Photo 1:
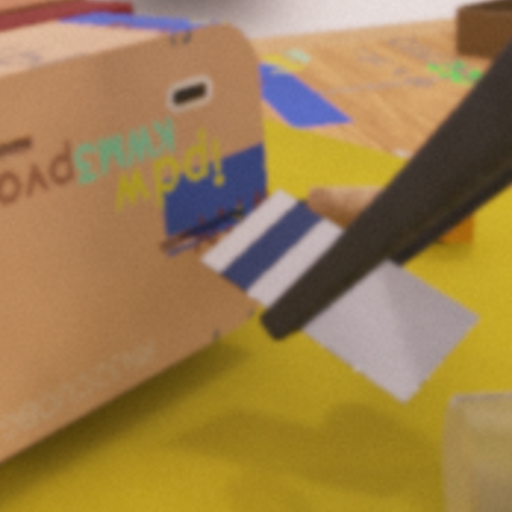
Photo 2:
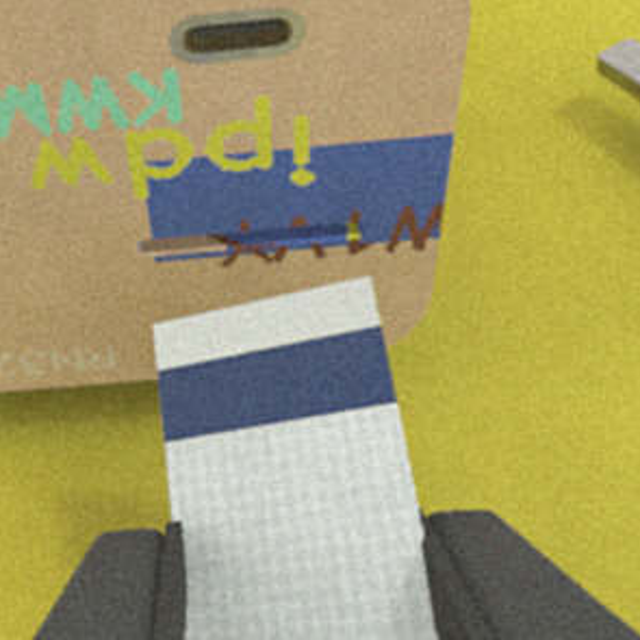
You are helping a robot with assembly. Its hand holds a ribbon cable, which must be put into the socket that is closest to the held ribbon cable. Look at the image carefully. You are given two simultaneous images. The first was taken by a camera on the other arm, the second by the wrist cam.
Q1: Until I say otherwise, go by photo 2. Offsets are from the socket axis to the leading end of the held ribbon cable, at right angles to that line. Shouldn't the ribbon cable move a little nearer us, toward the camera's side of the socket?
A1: No
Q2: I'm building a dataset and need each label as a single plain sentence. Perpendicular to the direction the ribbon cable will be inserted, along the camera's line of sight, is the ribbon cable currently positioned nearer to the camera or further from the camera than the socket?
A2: It is positioned nearer to the camera.
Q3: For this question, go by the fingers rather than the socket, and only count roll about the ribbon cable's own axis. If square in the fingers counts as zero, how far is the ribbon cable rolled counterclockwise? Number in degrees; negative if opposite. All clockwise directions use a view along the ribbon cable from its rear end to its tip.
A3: 22
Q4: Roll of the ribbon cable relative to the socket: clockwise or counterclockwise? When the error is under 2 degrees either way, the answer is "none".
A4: Counterclockwise
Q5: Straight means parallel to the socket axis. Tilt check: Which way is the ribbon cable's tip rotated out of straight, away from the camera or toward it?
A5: The tip is rotated 21° toward the camera.
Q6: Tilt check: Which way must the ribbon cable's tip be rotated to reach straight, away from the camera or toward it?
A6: The tip must be rotated 21° away from the camera.
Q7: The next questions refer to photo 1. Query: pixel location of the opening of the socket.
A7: [203, 229]
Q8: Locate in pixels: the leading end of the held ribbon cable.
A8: [241, 225]
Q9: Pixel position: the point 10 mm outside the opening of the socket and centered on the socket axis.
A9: [246, 240]
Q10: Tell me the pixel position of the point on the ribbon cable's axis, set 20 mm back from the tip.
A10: [334, 286]
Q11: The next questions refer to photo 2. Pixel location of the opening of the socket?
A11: [248, 239]
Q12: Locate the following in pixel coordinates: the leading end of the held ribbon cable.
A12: [258, 302]
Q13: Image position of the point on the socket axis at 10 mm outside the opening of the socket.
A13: [260, 328]
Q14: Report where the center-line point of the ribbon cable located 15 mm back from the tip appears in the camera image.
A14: [285, 490]
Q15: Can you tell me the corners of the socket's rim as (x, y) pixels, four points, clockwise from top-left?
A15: [137, 242], [360, 223], [359, 236], [139, 255]
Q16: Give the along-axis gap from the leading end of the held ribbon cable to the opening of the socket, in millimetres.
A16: 9
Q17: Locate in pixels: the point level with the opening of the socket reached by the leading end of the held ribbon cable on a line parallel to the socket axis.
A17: [247, 221]
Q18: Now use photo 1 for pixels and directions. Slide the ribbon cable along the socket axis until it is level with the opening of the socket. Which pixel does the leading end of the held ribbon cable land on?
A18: [202, 215]
